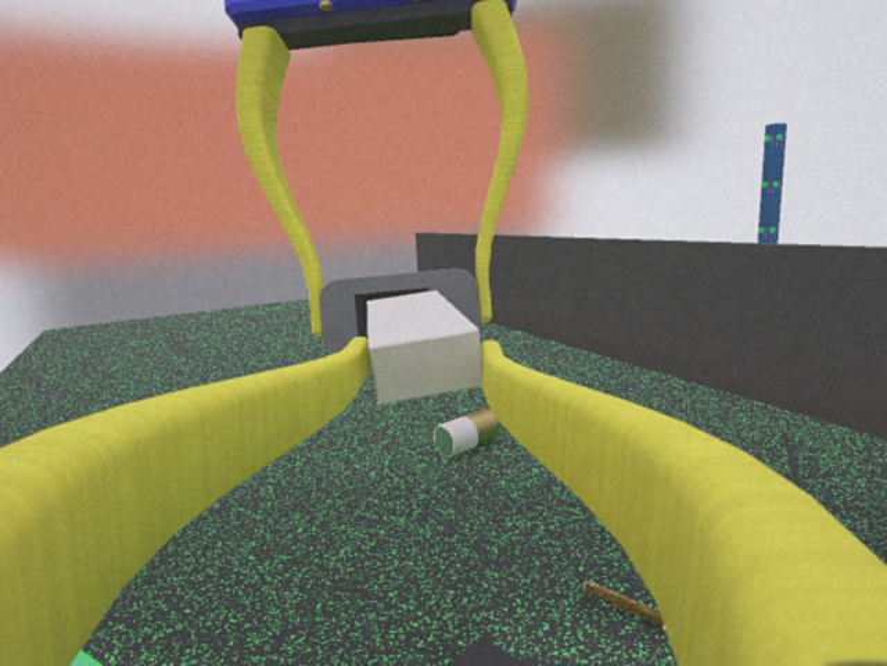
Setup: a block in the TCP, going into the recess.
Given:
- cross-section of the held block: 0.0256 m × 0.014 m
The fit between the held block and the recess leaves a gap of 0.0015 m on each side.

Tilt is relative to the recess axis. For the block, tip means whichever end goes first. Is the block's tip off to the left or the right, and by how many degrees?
The left, 10°
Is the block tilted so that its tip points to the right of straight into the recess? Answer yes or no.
no
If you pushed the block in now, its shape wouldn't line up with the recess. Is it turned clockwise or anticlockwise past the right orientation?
It's turned anticlockwise past it.
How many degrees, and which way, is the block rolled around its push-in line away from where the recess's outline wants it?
3° counterclockwise.
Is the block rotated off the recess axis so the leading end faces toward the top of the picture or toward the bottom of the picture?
Up
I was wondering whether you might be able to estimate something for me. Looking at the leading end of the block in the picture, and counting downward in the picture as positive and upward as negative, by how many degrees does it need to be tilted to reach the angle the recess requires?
+9°
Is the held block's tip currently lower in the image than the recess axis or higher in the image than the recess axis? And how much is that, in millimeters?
Lower, 0.4 mm
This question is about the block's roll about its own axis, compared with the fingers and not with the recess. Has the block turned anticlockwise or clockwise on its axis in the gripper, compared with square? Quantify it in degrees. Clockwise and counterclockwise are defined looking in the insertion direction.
Anticlockwise, 9 degrees
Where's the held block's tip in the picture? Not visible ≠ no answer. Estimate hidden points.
(404, 314)
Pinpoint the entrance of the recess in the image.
(393, 313)
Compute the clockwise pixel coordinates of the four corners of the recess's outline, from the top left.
(354, 294), (428, 287), (432, 332), (358, 338)
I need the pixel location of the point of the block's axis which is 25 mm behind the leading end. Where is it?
(409, 325)
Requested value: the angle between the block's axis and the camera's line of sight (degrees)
10 degrees
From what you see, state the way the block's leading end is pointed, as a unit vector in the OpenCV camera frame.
[-0.14, -0.18, 0.97]
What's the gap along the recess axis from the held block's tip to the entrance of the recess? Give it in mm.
Hard to tell when looking along the axis: roughly 0 to 16 mm. A side view would settle it.
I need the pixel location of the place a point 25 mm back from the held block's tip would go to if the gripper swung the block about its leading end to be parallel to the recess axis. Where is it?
(396, 313)
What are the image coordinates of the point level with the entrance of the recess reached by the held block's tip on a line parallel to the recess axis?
(405, 314)
